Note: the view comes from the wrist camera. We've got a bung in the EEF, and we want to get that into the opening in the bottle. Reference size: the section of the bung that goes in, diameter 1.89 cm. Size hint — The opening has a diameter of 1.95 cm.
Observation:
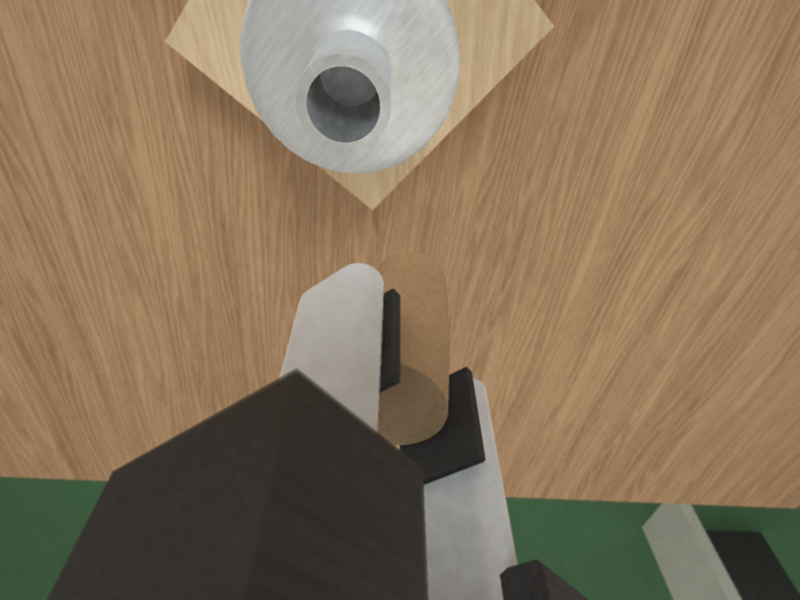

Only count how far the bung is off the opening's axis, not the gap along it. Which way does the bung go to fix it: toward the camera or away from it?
Toward the camera, 21.7 mm.
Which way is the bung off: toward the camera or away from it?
Away from the camera, 21.7 mm.
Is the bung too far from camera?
Yes
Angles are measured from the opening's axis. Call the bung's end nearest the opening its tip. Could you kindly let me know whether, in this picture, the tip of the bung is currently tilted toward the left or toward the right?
The tip is tilted toward the right.
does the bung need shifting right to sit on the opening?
no
